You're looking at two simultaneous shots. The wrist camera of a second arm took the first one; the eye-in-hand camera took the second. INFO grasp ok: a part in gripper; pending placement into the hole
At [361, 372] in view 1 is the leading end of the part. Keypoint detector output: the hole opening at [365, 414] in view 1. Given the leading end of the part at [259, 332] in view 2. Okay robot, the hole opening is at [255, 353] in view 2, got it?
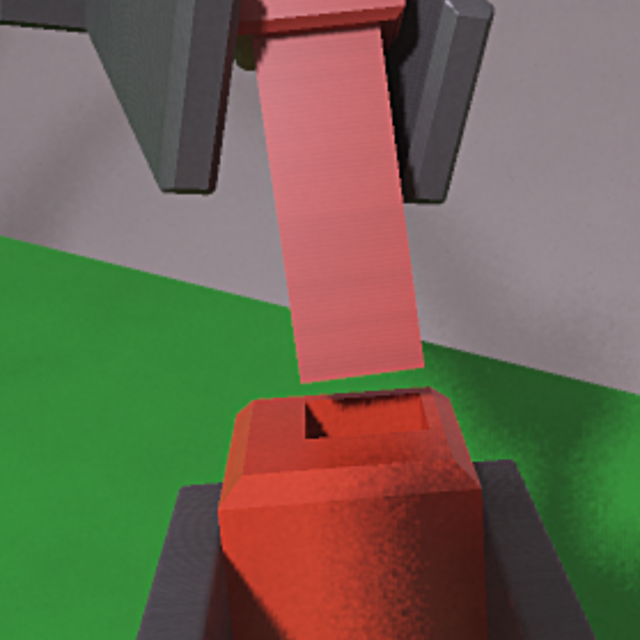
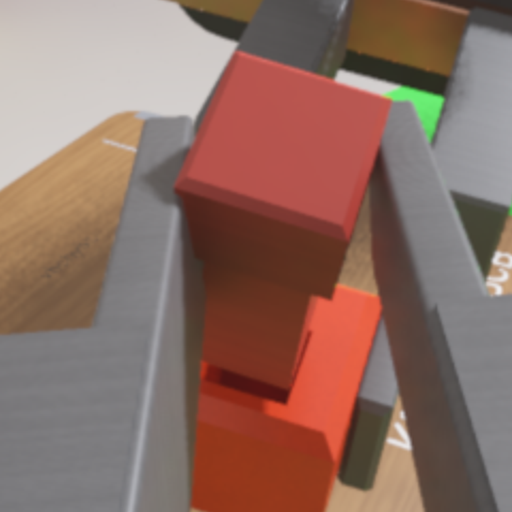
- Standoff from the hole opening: 4.9 mm

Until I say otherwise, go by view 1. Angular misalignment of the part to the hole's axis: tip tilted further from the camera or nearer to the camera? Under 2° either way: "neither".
Nearer
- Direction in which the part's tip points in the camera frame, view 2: [-0.12, 0.60, 0.79]
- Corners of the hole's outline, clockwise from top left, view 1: [305, 401], [419, 392], [430, 429], [304, 439]
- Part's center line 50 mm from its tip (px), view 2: [287, 143]
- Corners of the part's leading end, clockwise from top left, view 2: [230, 277], [316, 304], [289, 389], [199, 360]
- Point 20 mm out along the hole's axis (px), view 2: [268, 262]
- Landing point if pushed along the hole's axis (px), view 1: [364, 414]
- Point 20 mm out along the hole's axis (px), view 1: [351, 237]

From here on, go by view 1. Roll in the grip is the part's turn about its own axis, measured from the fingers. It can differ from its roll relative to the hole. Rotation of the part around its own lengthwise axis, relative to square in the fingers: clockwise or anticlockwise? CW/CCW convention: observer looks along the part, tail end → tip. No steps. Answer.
Clockwise
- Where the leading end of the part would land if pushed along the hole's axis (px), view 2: [256, 353]

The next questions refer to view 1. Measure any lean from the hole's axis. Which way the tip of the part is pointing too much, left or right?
It points too much to the right.

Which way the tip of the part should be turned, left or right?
It should be turned to the left.
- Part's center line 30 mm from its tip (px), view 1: [323, 97]
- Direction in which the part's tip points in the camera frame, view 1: [0.13, 0.99, 0.11]
